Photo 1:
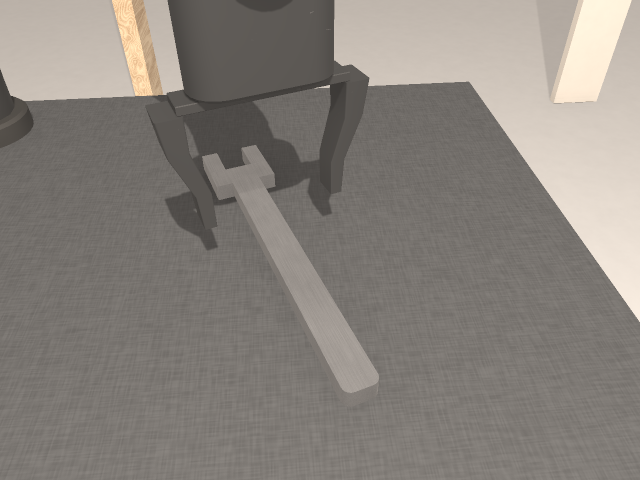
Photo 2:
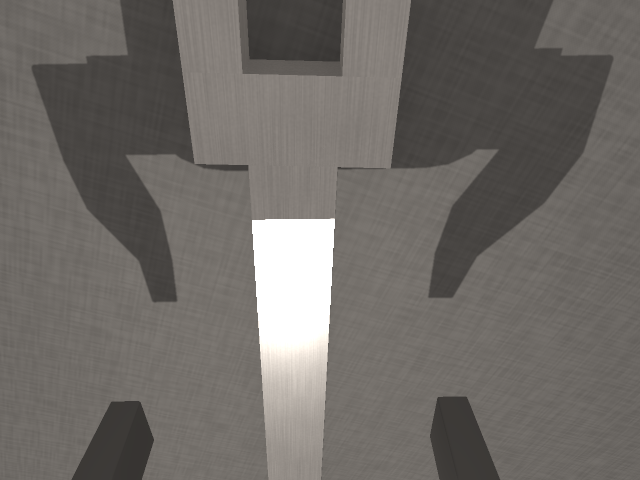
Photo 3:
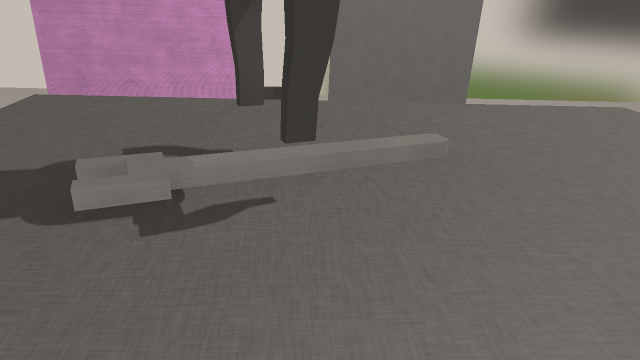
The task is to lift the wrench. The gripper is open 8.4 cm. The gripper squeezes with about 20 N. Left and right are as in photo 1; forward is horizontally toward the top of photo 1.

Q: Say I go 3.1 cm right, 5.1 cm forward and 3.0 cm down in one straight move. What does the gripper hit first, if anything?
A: The wrench
